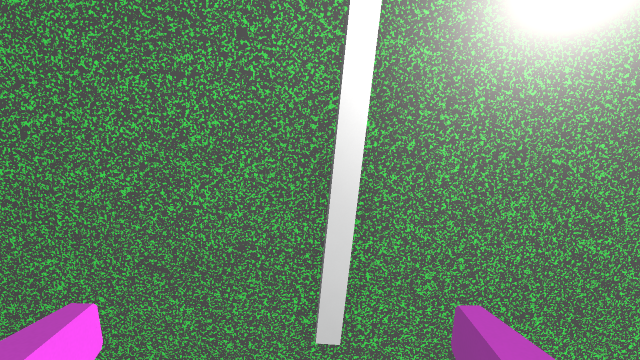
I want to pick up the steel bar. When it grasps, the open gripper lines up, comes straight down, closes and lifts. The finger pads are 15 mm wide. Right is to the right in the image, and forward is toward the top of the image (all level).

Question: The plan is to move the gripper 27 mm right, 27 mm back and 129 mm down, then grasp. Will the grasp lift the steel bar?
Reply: Yes.

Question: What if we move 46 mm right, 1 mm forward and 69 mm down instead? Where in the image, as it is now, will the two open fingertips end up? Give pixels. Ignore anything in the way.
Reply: (280, 226) and (495, 228)

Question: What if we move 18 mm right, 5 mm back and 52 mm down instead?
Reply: (212, 255) and (449, 257)

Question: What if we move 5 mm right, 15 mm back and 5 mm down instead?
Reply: (134, 354) and (459, 355)

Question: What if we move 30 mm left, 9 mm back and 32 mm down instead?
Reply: (71, 290) and (343, 292)

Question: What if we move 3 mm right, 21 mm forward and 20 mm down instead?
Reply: (133, 229) and (447, 232)

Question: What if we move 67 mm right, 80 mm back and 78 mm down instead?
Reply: (323, 356) and (506, 357)

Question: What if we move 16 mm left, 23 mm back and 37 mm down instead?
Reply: (120, 314) and (375, 316)
